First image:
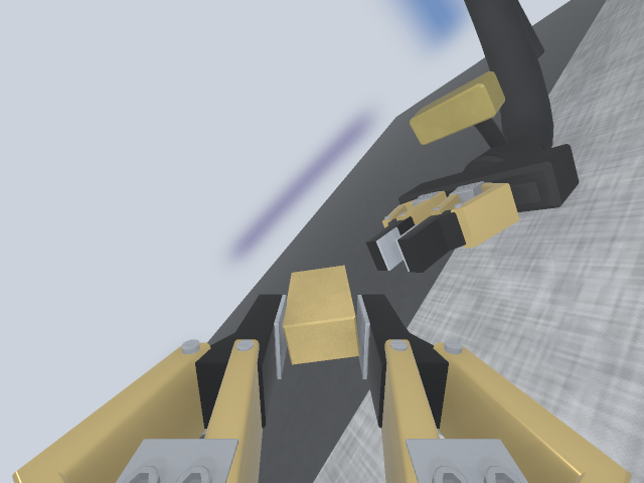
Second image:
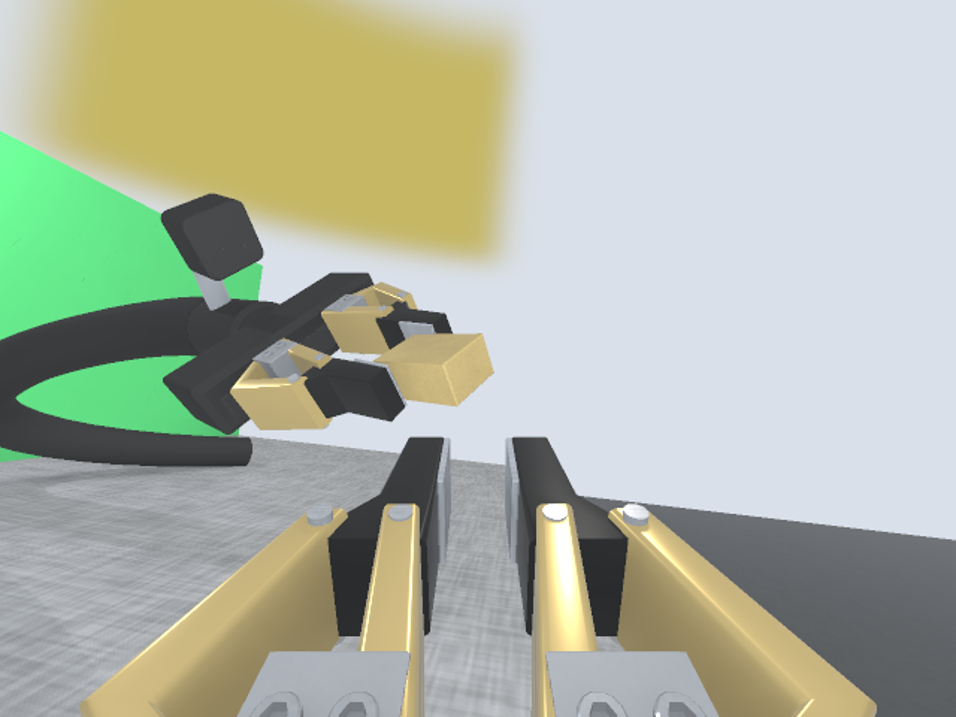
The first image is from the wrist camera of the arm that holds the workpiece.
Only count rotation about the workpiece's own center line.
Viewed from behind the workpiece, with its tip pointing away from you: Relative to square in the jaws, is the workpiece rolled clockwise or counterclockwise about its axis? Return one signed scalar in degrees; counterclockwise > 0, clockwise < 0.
8.4
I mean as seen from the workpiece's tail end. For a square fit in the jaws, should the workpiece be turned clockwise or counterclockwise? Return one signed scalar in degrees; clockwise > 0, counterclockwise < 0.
8.4
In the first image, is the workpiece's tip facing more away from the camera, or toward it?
Away
